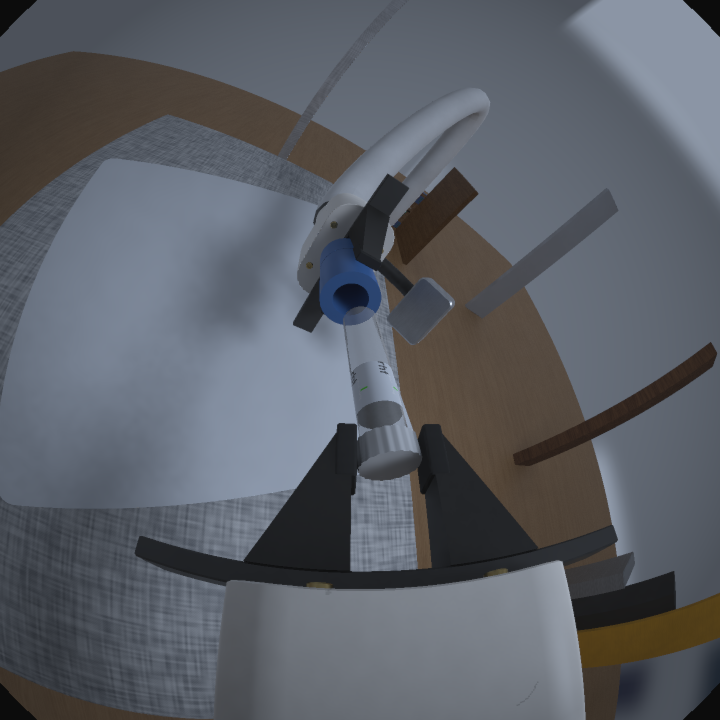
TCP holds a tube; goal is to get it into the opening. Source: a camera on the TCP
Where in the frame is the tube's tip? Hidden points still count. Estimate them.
(359, 319)
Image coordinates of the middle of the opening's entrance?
(350, 299)
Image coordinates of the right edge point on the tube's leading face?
(374, 316)
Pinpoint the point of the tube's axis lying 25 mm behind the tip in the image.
(367, 355)
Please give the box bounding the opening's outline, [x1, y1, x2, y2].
[332, 283, 369, 315]
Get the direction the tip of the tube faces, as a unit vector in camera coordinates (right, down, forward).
[-0.12, -0.68, 0.72]
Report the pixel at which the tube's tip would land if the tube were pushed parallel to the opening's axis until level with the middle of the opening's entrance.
(355, 300)
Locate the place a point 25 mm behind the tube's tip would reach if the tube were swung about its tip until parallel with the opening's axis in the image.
(366, 353)
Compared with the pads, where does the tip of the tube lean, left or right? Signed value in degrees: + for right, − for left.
-7
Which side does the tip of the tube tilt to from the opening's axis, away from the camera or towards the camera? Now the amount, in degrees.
2° towards
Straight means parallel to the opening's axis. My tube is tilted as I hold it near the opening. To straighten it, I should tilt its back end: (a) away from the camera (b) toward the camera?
b
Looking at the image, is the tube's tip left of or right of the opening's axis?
right
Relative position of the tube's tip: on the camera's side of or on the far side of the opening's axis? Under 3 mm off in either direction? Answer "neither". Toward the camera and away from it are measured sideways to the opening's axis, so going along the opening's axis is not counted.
neither
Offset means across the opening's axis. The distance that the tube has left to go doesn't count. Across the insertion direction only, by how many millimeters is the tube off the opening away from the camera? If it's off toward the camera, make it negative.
+1.0 mm
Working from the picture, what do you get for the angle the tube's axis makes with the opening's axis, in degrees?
2
